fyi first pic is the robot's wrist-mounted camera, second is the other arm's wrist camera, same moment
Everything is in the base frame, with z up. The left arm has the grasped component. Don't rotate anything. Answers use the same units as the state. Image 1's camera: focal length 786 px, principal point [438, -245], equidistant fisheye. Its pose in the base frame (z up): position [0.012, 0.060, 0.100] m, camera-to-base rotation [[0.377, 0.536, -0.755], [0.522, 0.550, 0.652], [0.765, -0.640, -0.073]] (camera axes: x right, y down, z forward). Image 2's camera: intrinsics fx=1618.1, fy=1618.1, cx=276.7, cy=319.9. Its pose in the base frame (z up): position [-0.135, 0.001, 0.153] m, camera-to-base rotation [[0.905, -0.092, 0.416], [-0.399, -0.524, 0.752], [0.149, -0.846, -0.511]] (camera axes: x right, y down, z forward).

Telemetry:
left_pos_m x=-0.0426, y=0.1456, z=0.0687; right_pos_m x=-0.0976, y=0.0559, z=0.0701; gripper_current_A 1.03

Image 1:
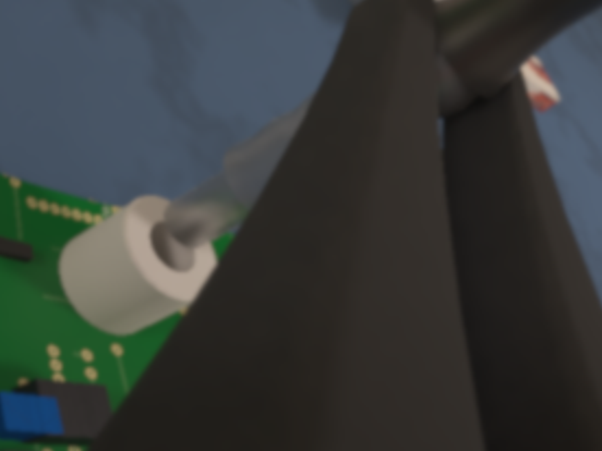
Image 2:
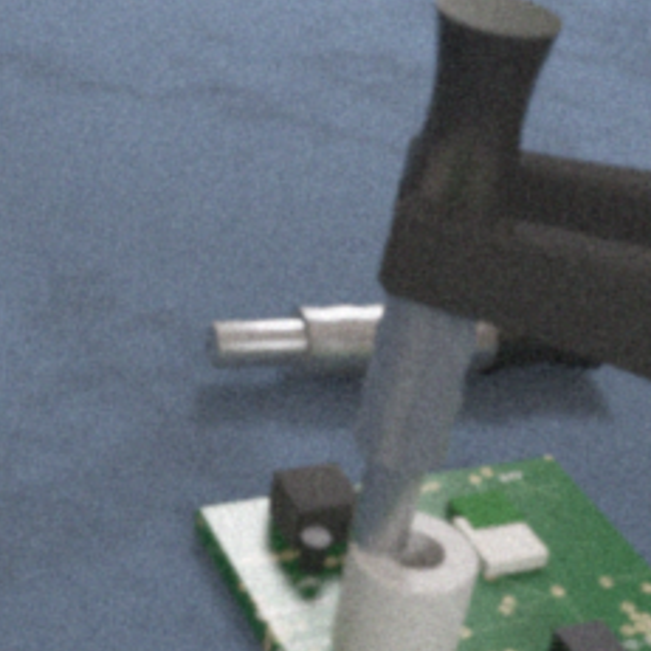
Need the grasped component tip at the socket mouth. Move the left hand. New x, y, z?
x=-0.0386, y=0.1426, z=0.0685
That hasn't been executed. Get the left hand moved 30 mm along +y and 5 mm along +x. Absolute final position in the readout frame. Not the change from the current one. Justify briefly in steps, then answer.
Now at x=-0.0426, y=0.1456, z=0.0687
Move by x=0.0050, y=0.0300, z=0.0000
x: -0.0426 + 0.0050 = -0.0376
y: 0.1456 + 0.0300 = 0.1756
z: 0.0687 + 0.0000 = 0.0687
Answer: x=-0.0376, y=0.1756, z=0.0687
